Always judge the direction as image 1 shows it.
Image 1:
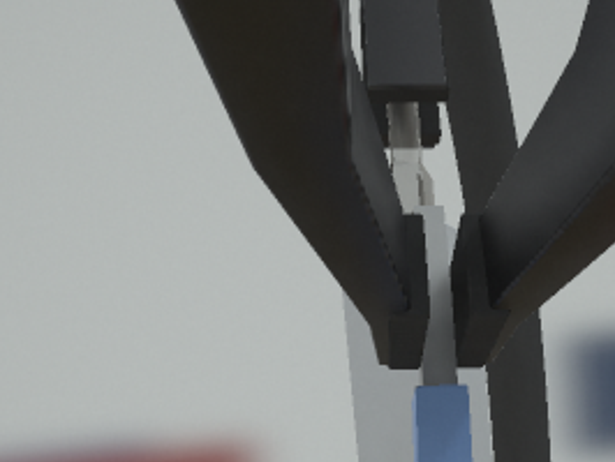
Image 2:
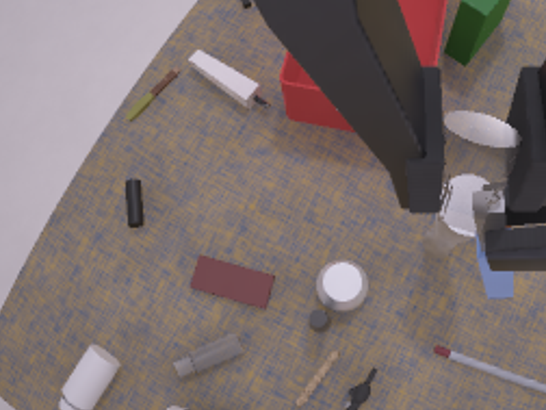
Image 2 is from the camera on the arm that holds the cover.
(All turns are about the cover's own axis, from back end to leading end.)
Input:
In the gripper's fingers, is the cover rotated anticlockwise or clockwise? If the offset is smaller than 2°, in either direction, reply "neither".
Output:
anticlockwise

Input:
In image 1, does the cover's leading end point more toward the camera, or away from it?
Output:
toward
